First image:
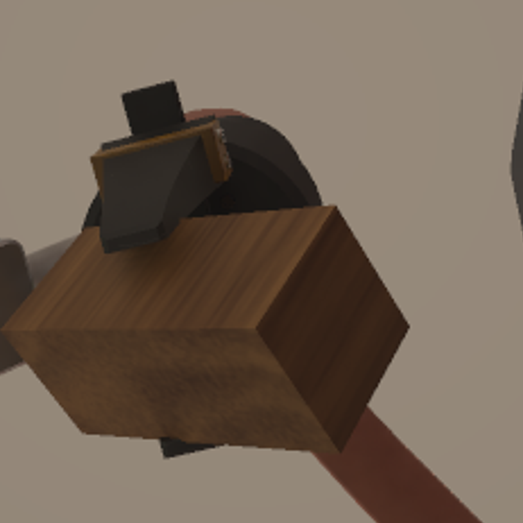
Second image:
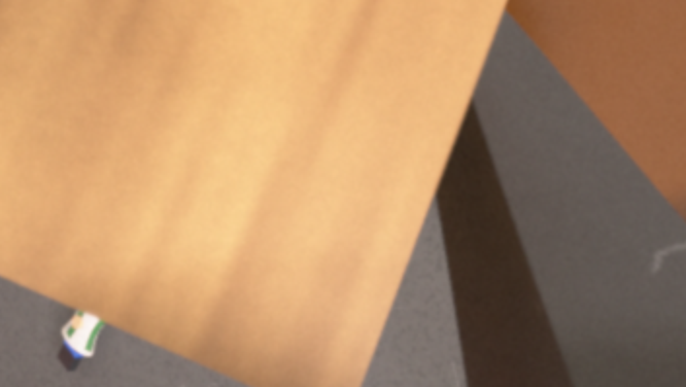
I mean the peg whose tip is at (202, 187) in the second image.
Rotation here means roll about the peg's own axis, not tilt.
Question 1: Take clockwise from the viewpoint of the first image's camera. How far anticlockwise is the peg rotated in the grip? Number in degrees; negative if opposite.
+23
